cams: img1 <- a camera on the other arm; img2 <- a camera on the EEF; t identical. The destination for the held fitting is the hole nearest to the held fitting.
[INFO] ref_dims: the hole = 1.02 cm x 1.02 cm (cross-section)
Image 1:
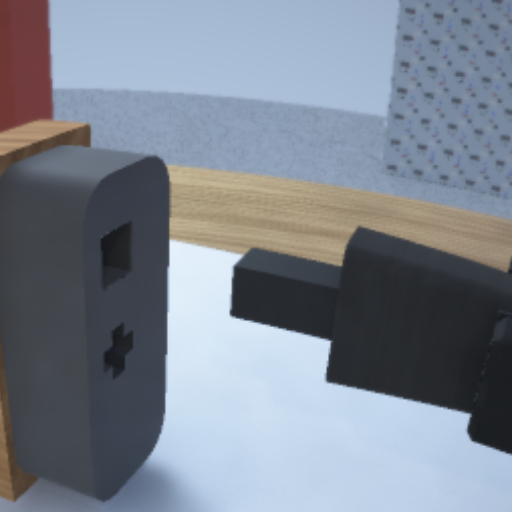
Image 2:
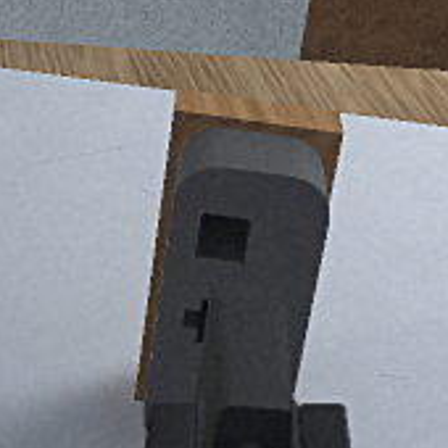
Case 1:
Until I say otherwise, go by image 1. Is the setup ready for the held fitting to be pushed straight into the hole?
No. Tilt the held fitting's rear end 3 deg toward the viewer, pivoting on its tip. Move the held fitting 2.6 mm toward the viewer. Then push it straight in.
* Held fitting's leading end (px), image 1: (240, 281)
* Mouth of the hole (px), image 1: (117, 255)
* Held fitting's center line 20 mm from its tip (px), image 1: (353, 307)
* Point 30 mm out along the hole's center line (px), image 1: (273, 290)
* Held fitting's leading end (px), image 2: (233, 303)
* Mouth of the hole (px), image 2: (222, 238)
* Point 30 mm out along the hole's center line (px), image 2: (220, 318)
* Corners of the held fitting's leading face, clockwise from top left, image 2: (212, 281), (260, 285), (254, 326), (206, 322)
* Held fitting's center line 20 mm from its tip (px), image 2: (239, 366)
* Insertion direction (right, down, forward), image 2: [-0.01, -0.42, 0.91]
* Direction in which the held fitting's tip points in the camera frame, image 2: [-0.06, -0.43, 0.90]
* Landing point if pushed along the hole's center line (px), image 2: (234, 244)
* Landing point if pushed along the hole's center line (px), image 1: (124, 255)

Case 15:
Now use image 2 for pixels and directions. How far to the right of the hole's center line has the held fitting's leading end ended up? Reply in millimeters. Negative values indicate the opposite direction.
2.3

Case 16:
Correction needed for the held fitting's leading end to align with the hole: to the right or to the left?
Left
